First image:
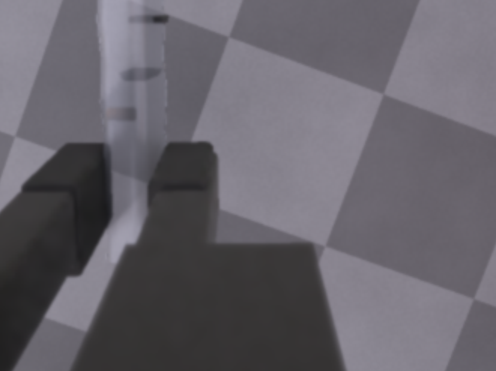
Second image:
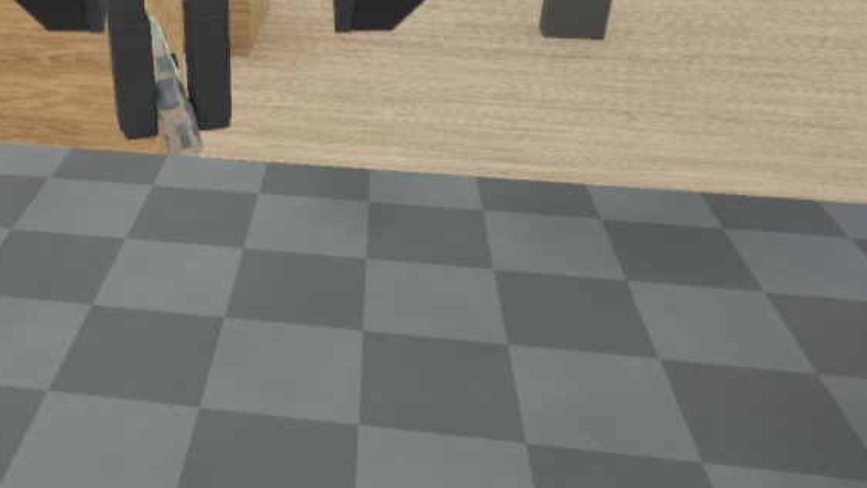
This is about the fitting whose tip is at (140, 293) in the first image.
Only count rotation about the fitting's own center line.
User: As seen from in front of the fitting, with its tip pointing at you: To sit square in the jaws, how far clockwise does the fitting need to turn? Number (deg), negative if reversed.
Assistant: 10
